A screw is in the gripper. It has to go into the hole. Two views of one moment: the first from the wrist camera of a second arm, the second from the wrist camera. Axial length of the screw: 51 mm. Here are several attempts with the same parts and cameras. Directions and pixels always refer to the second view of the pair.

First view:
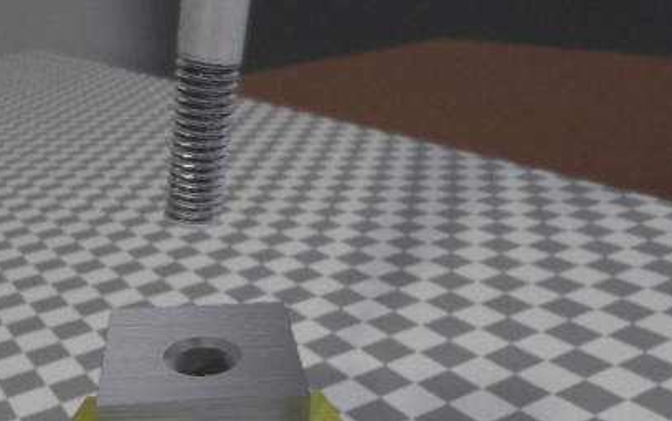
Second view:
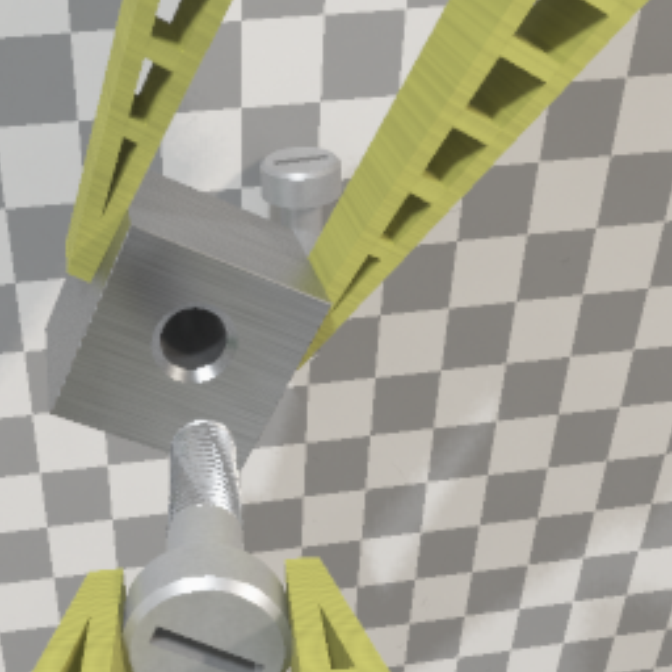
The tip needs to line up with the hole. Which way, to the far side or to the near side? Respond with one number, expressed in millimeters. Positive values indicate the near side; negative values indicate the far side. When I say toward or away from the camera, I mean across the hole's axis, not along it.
5
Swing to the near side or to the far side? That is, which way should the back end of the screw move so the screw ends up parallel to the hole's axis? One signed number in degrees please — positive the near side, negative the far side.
-7
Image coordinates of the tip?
[203, 448]

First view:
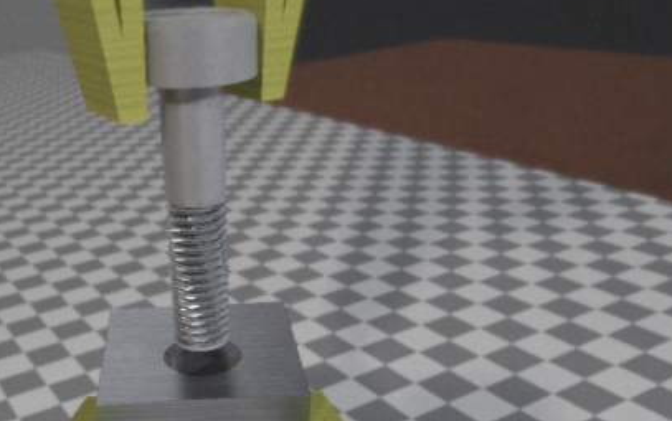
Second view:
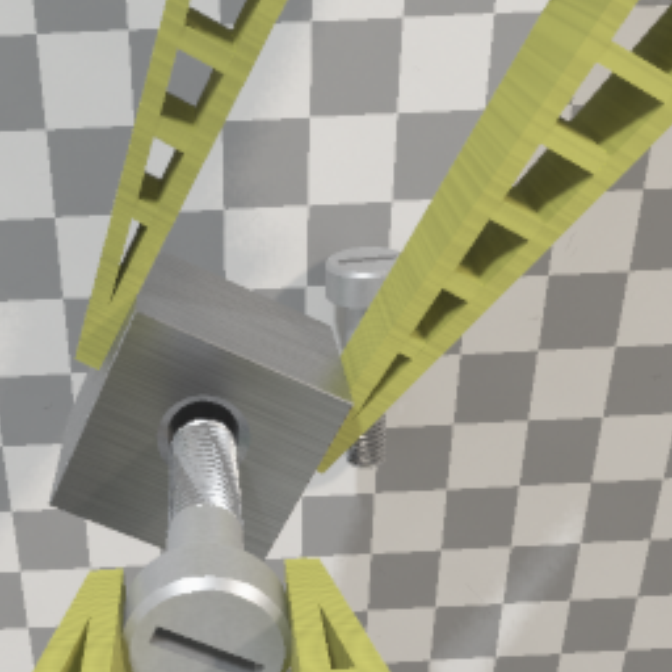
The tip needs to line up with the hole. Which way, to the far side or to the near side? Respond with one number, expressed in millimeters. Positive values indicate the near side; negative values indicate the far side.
0
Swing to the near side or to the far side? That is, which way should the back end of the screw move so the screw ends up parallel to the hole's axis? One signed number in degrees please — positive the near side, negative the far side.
0
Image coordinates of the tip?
[203, 448]

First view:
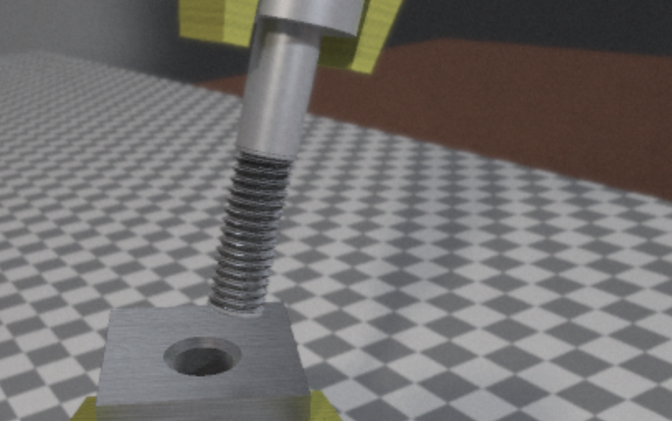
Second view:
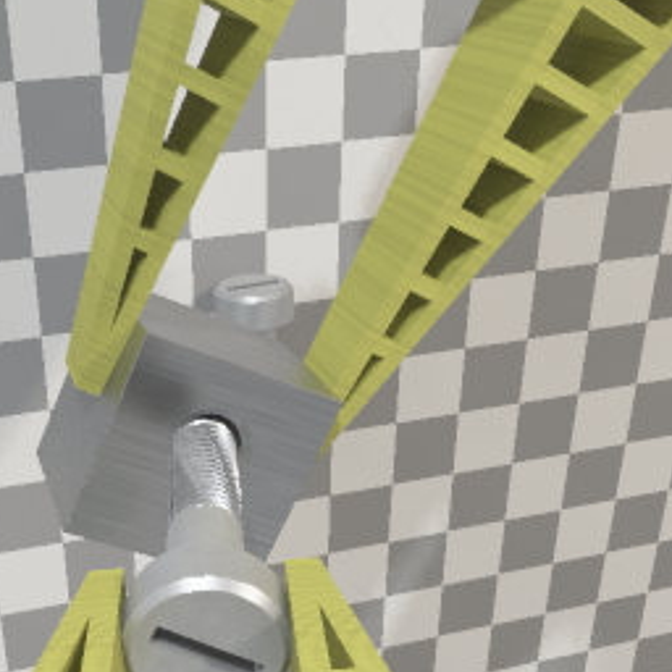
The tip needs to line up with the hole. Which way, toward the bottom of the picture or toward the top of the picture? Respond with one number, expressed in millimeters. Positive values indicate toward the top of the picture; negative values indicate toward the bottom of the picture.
-5
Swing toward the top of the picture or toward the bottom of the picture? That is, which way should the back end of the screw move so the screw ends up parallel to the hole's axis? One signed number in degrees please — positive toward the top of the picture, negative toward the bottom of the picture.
3
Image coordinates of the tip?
[203, 448]

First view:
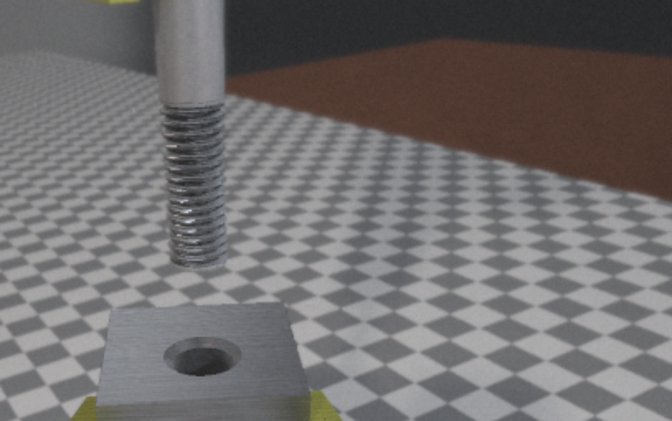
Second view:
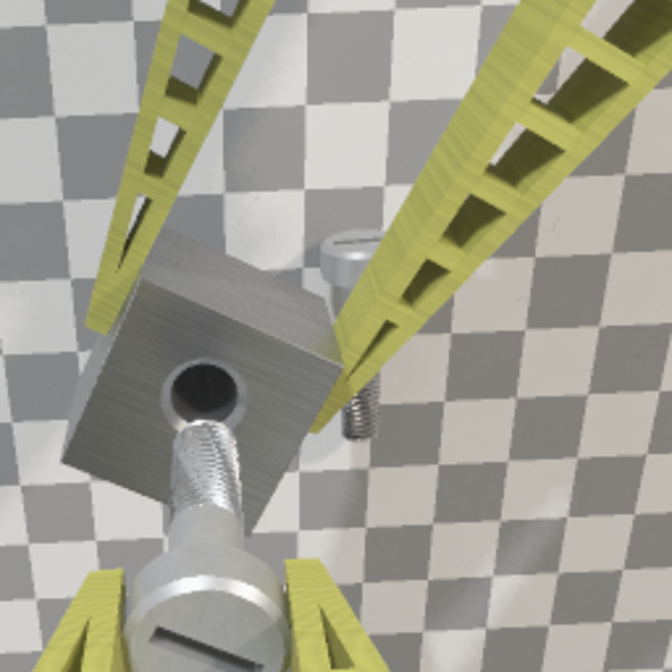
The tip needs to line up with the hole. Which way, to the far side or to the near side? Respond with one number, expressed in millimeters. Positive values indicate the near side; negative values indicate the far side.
0
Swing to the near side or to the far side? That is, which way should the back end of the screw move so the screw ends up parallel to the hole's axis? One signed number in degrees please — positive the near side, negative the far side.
0
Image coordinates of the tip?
[205, 448]

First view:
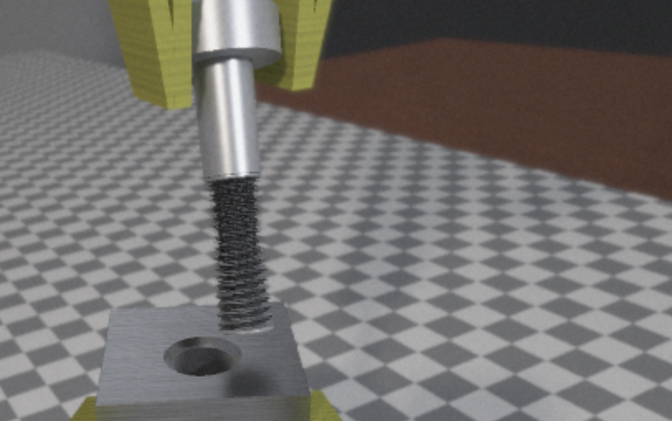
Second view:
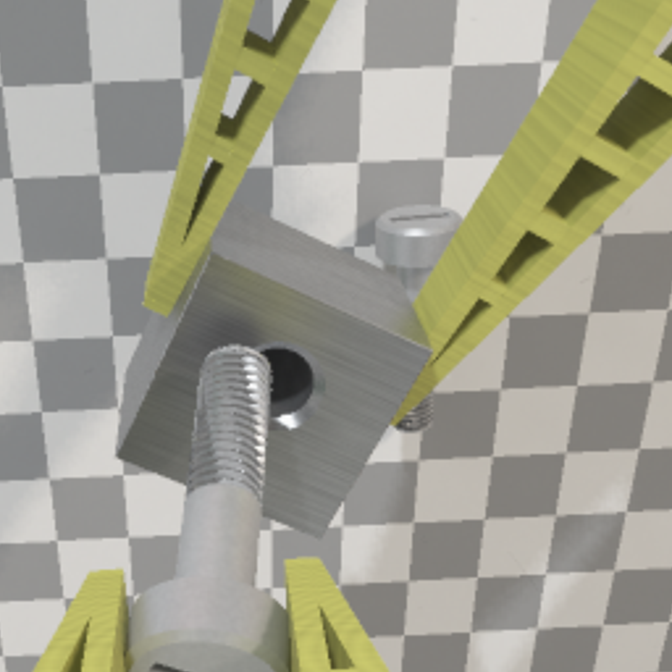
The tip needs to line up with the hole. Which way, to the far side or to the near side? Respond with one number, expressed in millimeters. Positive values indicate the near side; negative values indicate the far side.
-6
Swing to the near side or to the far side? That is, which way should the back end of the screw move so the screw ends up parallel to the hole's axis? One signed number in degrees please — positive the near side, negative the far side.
19
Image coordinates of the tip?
[236, 370]
